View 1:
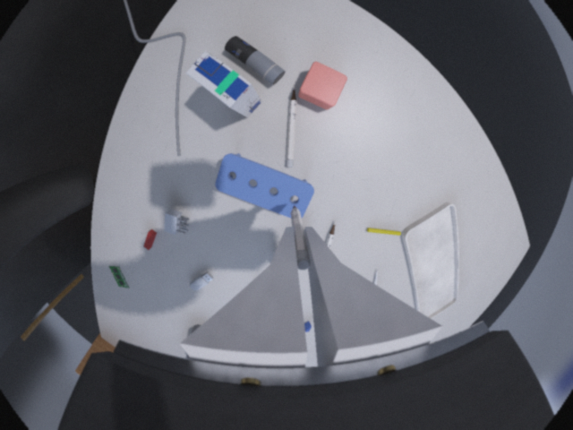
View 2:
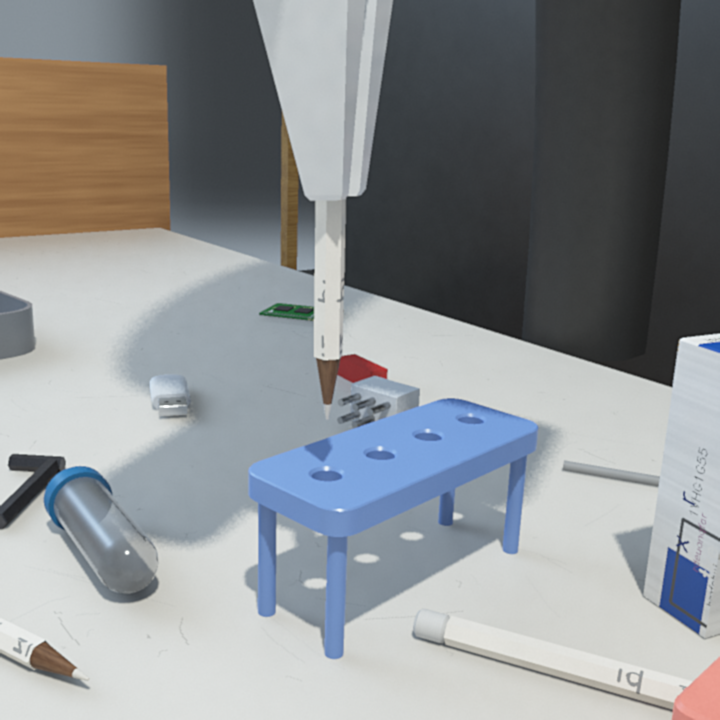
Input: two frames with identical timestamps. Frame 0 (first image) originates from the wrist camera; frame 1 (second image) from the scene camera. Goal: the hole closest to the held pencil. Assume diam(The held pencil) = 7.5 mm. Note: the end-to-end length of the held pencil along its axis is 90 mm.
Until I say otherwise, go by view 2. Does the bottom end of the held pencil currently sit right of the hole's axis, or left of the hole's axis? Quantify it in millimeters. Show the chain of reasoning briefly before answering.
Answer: Leading end at (327, 418), hole at (327, 473)
Gap along the axis ≈ 14.8 mm
Pushed straight in, it lands at (325, 472)
Its miss has a component of 1.2 px left
Scale that way ≈ 3.83 px/mm
Offset = 1.2 / 3.83 = 0.3 mm
So: left, 0.3 mm

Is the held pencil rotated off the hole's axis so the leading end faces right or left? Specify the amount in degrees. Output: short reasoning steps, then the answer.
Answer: Leading end at (327, 418)
50 mm back along its center line: (330, 223)
If it were straight, that would be at (332, 223)
The difference has a component of 2.0 px left
At about 4.16 px/mm, that's 2.0 / 4.16 = 0.5 mm
Its rear end leans asin(0.5 / 50) = 1° that way, so its leading end points right
So: right, 1°
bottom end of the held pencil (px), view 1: (294, 205)
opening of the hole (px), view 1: (294, 199)
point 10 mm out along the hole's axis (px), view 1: (294, 203)
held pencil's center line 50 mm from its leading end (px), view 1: (298, 230)
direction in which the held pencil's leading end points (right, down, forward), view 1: [-0.02, -0.36, 0.93]
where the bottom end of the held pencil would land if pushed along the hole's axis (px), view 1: (293, 200)

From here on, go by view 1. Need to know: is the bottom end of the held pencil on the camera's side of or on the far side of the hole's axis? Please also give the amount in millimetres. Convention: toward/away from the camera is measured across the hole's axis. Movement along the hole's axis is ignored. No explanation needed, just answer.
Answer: far side, 0.5 mm

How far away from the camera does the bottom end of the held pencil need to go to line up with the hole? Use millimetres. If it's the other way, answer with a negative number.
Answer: -0.5
